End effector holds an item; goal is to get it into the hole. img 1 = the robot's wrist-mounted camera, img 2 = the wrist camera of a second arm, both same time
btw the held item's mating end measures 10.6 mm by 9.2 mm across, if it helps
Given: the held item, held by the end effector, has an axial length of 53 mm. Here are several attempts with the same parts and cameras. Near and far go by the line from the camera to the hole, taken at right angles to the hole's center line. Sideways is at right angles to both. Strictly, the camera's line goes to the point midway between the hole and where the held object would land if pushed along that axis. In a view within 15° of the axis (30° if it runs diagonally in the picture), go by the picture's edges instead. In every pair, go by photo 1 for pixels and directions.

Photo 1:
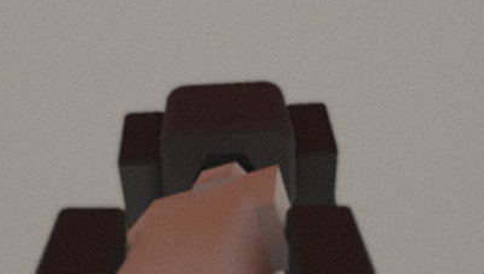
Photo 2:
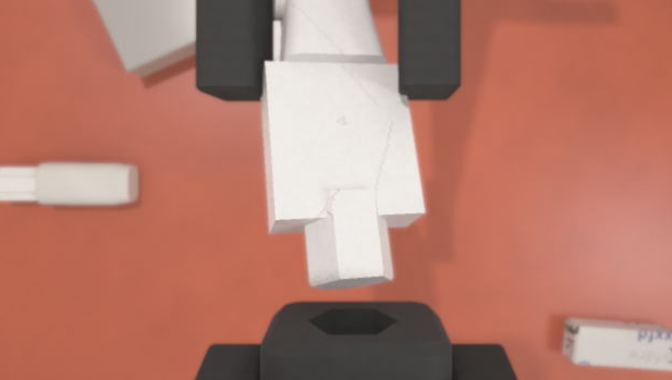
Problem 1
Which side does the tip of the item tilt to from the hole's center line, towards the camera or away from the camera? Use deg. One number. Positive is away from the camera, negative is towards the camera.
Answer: 22
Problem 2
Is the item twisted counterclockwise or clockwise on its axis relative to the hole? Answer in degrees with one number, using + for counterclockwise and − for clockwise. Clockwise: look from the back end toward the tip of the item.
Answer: 15
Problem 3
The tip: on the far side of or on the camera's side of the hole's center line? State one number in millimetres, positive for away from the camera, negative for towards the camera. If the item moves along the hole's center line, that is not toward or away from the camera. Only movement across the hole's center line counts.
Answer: -0.2
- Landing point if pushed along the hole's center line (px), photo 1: (226, 177)

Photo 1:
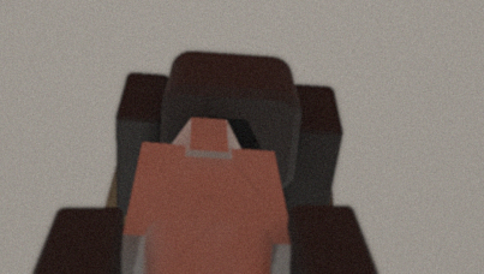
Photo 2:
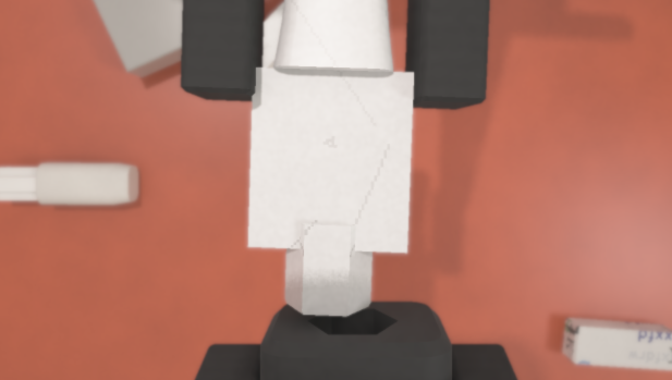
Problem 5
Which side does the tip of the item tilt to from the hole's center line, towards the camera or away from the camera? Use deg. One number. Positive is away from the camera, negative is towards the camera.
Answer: 1
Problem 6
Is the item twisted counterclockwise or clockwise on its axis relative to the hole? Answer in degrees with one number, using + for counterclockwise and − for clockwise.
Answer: -1
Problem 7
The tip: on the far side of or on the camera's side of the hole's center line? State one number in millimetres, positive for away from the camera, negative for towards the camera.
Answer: -1.0
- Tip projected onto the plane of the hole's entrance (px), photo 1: (206, 139)

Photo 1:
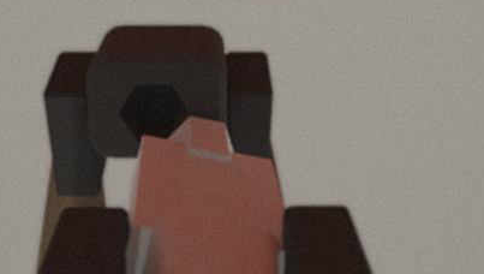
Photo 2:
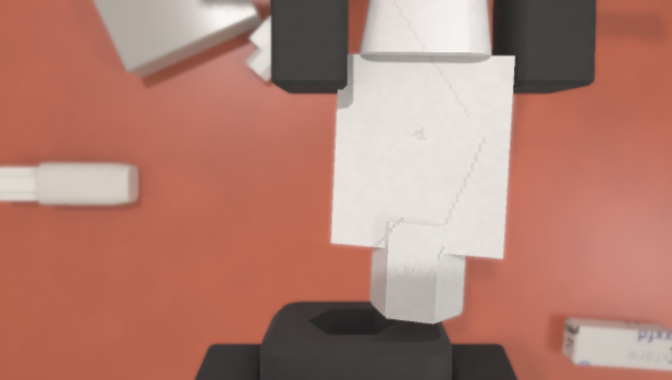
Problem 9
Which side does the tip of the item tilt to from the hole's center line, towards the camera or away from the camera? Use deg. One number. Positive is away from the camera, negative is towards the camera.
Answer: 0
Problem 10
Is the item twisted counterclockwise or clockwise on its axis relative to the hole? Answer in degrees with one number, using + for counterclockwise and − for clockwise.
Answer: -14
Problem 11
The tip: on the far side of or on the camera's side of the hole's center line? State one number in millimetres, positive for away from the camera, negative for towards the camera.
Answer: 3.3
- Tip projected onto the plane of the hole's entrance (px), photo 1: (200, 137)

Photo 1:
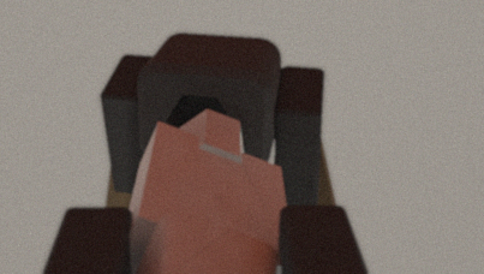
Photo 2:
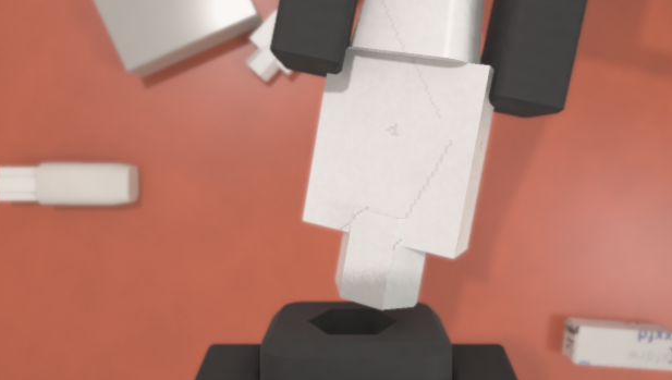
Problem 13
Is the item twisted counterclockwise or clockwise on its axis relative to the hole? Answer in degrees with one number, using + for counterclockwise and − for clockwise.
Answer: -22
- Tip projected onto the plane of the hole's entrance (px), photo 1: (215, 128)
